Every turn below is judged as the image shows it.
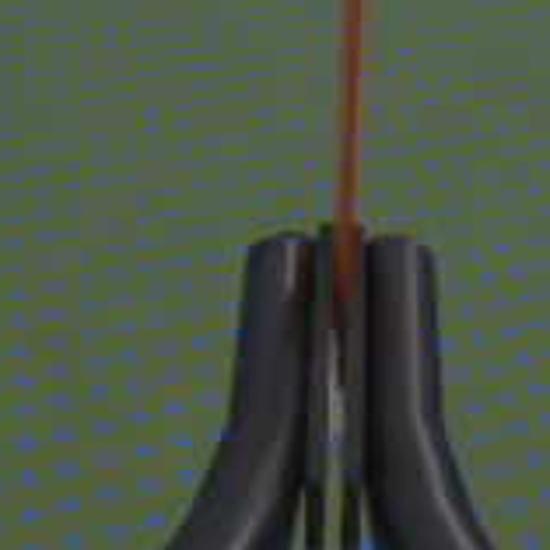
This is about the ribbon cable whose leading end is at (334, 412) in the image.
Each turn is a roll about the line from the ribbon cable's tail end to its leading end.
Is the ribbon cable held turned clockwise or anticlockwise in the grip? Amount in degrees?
anticlockwise, 4°
